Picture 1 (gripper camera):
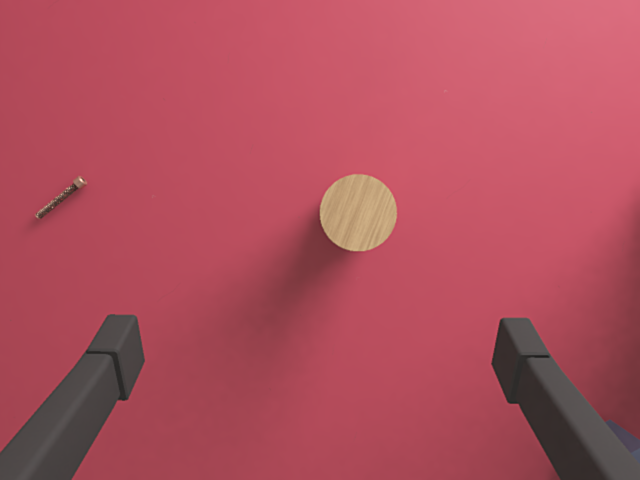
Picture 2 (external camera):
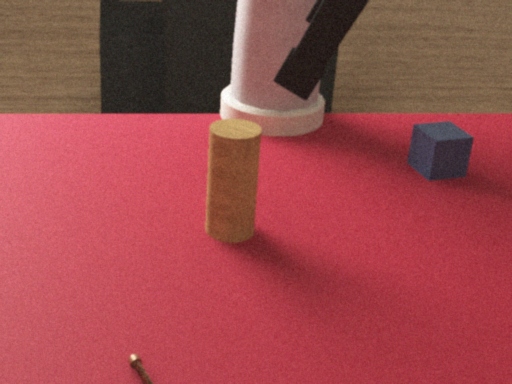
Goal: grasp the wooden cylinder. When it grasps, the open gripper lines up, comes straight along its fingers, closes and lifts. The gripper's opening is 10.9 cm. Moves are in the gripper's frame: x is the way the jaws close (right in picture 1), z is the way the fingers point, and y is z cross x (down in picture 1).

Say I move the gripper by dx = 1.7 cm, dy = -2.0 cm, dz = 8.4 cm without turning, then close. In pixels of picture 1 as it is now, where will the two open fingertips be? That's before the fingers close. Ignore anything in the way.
(233, 180) and (486, 183)

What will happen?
It's held firmly, and lifts cleanly.

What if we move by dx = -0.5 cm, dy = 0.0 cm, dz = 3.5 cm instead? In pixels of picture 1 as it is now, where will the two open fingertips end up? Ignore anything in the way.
(156, 278) and (453, 281)

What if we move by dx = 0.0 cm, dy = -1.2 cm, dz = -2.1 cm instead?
(111, 351) and (524, 354)

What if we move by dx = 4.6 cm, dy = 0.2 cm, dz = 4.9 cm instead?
(297, 267) and (575, 269)

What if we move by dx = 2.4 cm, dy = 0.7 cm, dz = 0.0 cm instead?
(222, 357) and (568, 360)

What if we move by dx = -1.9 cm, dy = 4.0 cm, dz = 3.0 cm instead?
(130, 373) and (407, 375)

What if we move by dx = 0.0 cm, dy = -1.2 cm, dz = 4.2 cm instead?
(170, 243) and (467, 245)

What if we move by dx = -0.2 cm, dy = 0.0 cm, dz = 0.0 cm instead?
(136, 338) and (489, 341)
